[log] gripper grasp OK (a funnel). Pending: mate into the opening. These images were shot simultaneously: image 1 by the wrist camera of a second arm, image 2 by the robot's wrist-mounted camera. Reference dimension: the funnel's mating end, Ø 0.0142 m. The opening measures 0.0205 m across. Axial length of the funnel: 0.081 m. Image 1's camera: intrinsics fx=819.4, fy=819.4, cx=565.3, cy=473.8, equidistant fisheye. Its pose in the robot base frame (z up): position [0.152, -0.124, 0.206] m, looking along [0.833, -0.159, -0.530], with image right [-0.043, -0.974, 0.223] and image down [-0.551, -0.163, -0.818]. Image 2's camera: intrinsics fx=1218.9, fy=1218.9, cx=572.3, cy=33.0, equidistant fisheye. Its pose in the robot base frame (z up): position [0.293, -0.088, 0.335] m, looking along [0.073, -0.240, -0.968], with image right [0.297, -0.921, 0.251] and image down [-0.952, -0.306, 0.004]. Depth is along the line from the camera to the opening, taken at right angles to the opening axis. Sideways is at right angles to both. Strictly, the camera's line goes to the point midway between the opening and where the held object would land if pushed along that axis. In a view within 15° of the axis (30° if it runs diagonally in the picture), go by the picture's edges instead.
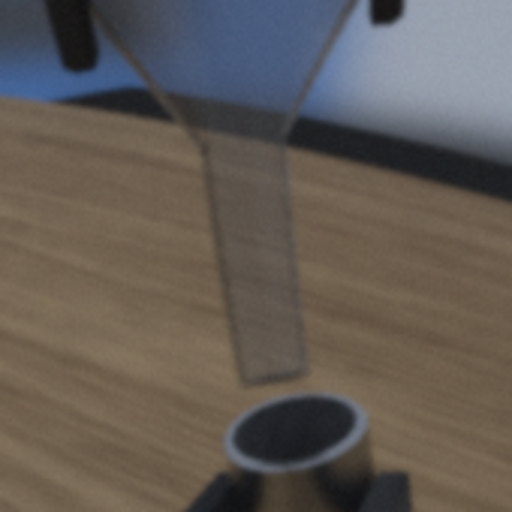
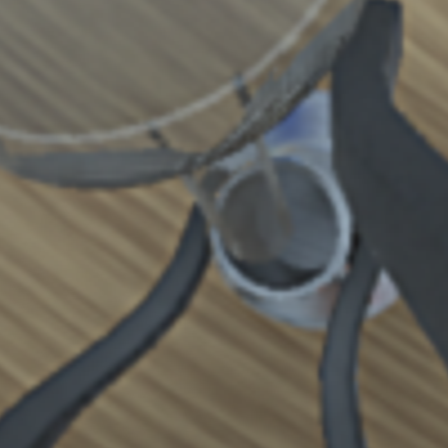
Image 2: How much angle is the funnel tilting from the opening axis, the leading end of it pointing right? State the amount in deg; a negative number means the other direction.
0
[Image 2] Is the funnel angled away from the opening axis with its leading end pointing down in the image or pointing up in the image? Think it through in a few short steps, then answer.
Leading end at (257, 229)
50 mm back along its center line: (178, 67)
If it were straight, that would be at (165, 272)
The difference has a component of 203.1 px up in the image
At about 8.39 px/mm, that's 203.1 / 8.39 = 24.2 mm
Its back end leans asin(24.2 / 50) = 29° that way, so its leading end points down in the image
So: Down
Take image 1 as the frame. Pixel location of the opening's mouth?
(294, 427)
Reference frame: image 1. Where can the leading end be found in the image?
(275, 381)
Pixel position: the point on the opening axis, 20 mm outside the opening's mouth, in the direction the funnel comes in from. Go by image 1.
(273, 311)
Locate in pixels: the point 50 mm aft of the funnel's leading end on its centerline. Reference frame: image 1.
(237, 83)
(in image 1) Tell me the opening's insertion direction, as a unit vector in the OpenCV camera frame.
[0.00, 0.83, 0.56]
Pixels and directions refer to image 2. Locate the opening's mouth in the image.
(278, 229)
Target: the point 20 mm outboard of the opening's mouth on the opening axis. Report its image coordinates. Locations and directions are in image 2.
(250, 243)
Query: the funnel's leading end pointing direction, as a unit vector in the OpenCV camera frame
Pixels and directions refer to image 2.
[-0.03, 0.53, 0.85]
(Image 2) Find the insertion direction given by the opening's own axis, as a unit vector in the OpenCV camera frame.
[-0.04, 0.06, 1.00]
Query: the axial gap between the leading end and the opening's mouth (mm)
8.2 mm
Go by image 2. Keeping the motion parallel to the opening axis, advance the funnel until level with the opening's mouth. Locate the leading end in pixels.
(268, 224)
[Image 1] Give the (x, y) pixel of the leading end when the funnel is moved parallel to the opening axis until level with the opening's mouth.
(284, 426)
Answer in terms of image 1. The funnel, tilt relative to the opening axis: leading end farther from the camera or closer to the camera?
Closer
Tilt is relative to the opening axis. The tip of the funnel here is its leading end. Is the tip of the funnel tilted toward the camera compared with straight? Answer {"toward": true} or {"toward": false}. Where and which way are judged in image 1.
{"toward": true}
